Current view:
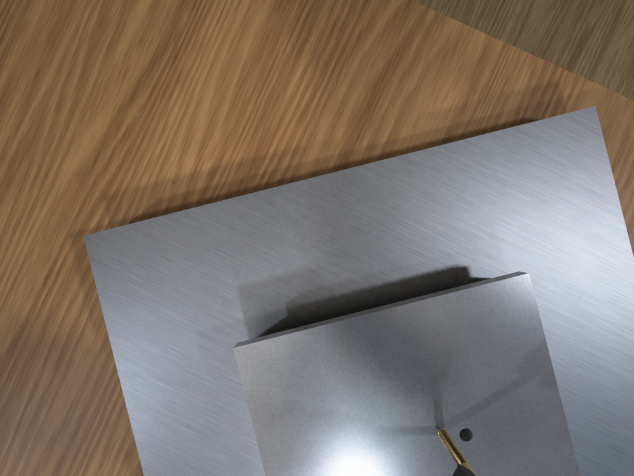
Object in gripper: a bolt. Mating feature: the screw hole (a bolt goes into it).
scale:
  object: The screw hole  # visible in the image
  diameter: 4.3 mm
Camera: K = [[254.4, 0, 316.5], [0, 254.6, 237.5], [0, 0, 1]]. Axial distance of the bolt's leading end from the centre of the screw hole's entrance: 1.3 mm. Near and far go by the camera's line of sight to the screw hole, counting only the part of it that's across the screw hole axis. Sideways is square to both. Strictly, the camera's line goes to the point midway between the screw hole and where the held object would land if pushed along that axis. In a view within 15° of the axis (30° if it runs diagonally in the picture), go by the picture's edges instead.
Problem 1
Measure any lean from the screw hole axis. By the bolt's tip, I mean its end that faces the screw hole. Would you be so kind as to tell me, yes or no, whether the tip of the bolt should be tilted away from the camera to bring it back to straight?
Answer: Yes

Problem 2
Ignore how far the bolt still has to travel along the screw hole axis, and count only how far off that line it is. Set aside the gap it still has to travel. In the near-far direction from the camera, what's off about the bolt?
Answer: It's too near the camera.

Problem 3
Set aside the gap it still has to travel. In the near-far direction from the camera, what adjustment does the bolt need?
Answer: Move it farther from the camera.
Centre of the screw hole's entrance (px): (466, 435)
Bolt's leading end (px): (442, 433)
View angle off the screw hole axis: 44°
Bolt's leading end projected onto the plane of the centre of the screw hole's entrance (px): (440, 430)
